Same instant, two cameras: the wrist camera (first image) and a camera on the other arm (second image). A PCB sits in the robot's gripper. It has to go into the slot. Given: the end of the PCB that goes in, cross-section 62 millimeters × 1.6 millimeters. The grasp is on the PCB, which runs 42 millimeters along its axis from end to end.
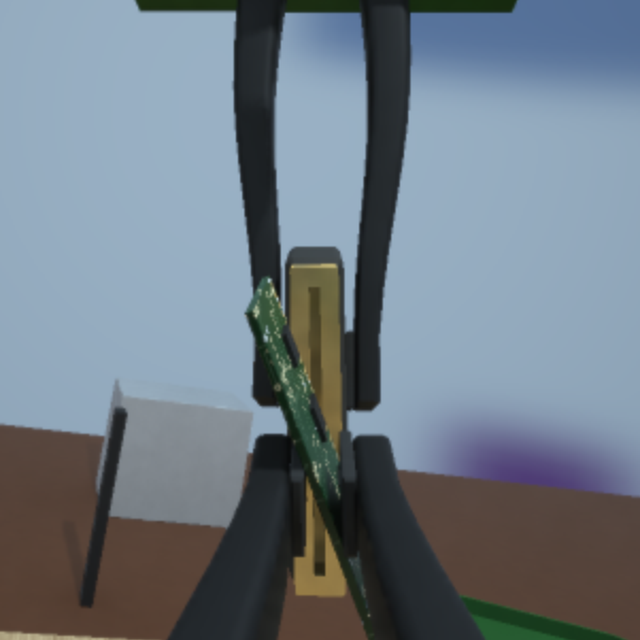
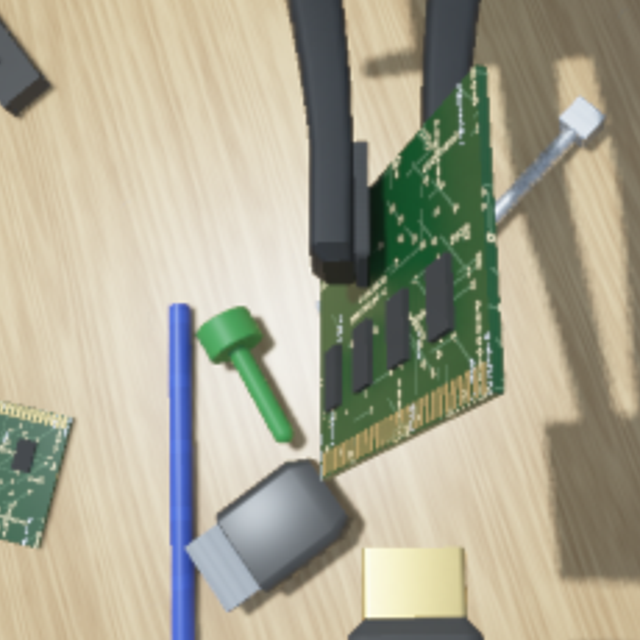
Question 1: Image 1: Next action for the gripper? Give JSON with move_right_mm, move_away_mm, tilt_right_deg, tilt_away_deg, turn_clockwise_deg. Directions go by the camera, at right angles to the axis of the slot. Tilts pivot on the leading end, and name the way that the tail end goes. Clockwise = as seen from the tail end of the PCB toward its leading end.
{"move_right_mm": -0.8, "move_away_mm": 6.9, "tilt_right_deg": 0, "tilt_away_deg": 0, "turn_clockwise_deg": 20}
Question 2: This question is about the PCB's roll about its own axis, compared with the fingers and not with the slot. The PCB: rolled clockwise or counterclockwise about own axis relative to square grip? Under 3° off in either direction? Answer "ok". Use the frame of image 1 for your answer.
Counterclockwise
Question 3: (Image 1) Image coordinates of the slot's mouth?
(317, 429)
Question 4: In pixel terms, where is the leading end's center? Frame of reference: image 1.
(320, 420)
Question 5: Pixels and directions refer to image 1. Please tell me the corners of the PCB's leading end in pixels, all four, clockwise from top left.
(264, 282), (271, 280), (379, 563), (372, 565)
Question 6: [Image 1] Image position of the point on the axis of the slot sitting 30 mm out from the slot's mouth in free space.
(317, 480)
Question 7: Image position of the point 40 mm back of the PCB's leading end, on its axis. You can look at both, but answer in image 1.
(322, 500)
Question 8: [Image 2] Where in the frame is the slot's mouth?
(403, 573)
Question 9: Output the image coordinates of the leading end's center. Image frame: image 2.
(395, 445)
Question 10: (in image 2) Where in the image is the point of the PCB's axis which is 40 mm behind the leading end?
(389, 178)
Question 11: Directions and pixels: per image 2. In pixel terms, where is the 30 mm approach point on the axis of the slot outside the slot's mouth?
(398, 362)
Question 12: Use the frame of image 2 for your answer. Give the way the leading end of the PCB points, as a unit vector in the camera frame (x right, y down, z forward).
[0.01, 0.95, -0.32]
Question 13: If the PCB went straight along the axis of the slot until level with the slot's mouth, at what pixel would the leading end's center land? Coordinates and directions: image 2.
(397, 569)
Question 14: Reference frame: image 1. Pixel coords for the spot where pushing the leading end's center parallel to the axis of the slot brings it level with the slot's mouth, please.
(320, 397)
